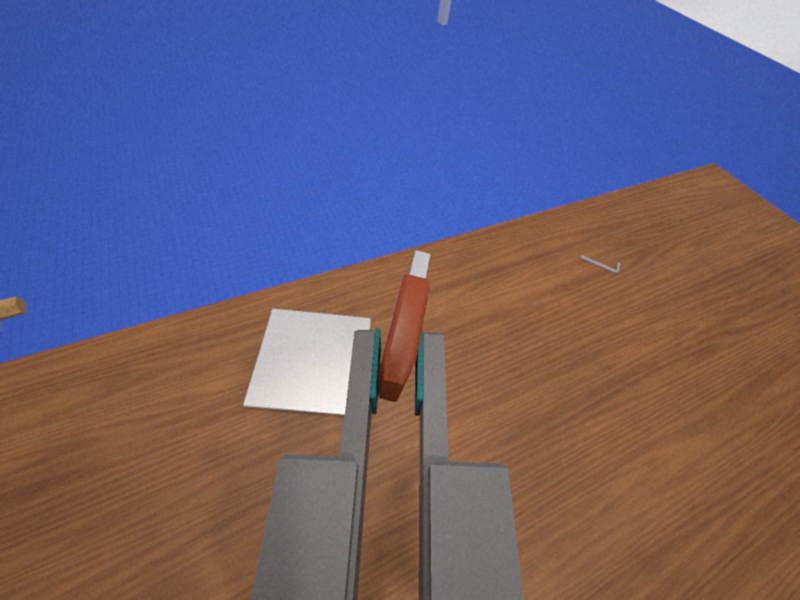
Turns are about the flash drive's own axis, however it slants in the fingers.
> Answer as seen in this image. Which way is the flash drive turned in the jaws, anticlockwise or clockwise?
clockwise

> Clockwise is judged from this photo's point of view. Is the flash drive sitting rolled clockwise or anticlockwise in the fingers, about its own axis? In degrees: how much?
clockwise, 8.1°
